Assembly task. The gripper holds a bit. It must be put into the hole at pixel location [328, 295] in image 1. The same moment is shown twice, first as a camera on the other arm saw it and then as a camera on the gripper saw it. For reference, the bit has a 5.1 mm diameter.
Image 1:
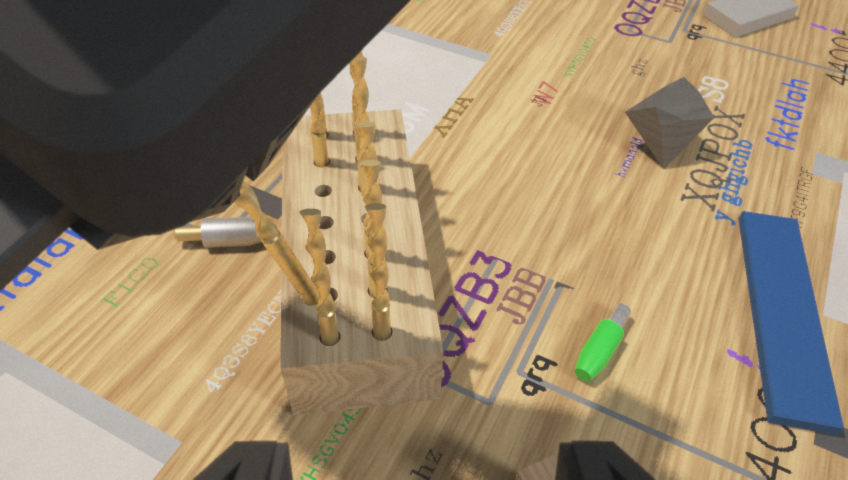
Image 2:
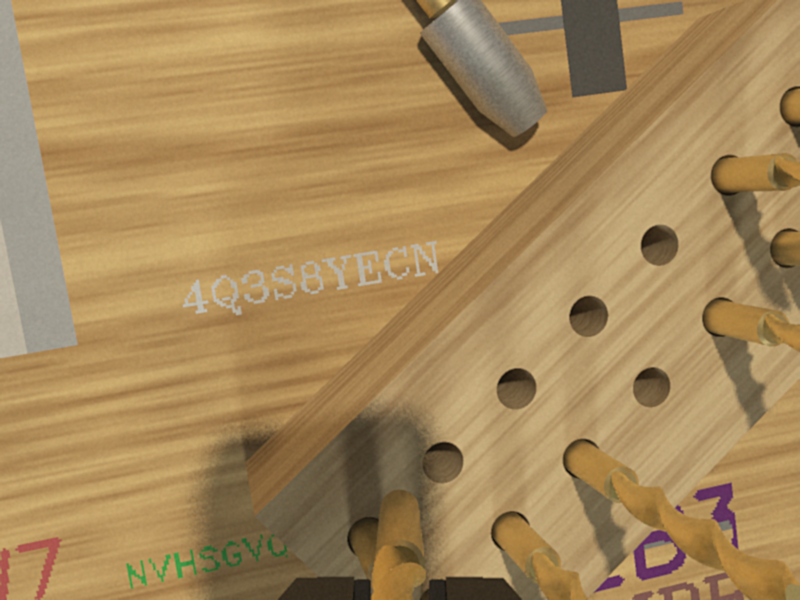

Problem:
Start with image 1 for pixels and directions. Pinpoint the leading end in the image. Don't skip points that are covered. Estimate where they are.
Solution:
[313, 299]
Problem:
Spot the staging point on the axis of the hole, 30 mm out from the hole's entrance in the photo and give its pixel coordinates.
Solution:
[318, 229]
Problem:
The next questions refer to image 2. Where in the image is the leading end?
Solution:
[399, 508]
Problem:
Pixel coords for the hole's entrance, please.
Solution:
[443, 462]
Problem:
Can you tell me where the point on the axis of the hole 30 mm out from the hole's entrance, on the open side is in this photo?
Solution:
[509, 532]
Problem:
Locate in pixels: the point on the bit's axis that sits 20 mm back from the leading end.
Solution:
[399, 540]
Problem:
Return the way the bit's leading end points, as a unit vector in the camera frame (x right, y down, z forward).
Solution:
[0.00, 0.04, 1.00]
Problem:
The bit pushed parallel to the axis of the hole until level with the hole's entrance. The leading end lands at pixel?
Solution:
[385, 486]
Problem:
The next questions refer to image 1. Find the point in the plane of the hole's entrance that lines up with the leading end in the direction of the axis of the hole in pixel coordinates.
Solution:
[316, 318]
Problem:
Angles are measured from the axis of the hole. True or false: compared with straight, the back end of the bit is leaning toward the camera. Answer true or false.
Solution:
true
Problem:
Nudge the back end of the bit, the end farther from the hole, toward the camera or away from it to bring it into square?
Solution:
Away from it
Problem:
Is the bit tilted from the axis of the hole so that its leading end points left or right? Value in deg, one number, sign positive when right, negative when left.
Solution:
14
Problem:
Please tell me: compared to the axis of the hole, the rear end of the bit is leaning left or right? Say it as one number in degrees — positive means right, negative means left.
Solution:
-14
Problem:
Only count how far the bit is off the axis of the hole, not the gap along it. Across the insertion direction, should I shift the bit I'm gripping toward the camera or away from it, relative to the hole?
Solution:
I should shift it away from the camera.
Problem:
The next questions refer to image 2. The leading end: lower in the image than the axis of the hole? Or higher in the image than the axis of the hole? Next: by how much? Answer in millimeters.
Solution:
3.1 mm lower
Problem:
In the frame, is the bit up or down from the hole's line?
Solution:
It's down from the line in the frame.
